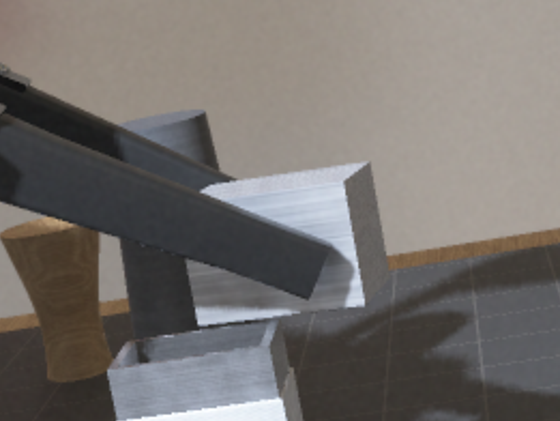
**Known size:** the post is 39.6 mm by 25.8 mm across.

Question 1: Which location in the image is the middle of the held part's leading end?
(295, 302)
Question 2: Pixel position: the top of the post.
(195, 343)
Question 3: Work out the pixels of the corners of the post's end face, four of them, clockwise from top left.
(127, 341), (280, 317), (269, 346), (106, 370)
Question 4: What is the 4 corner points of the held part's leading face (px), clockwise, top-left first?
(198, 326), (232, 298), (390, 278), (365, 306)
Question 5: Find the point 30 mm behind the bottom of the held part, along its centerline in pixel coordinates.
(274, 187)
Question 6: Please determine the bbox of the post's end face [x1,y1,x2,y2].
[106, 317, 280, 370]
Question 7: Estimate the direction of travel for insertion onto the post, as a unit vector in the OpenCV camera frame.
[0.19, 0.96, 0.20]
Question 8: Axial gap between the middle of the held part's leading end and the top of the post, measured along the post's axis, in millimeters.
1.0 mm
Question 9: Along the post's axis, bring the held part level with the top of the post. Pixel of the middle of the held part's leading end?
(296, 305)
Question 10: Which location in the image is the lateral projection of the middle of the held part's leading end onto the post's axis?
(194, 339)
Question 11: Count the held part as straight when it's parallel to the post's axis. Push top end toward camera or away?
toward
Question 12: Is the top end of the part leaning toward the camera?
No
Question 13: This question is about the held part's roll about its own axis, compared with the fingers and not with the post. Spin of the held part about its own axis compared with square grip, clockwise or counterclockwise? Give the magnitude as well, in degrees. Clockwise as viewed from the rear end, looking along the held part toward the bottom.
clockwise, 19°
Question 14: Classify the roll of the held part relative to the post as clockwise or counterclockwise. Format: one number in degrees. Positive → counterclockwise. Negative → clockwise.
-10
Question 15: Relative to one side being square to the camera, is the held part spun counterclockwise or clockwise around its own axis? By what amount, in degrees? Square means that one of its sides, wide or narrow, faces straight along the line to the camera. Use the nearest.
clockwise, 17°
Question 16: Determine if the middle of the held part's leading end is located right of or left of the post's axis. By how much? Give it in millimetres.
right, 26.5 mm
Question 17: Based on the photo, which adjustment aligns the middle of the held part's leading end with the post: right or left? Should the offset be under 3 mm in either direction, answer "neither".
left
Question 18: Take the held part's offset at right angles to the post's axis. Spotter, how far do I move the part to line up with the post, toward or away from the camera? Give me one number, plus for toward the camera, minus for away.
+18.9 mm
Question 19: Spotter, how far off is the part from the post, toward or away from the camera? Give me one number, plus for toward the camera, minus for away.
-18.9 mm
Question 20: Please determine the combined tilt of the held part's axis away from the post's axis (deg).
2°
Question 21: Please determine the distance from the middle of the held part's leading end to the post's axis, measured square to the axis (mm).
32.6 mm
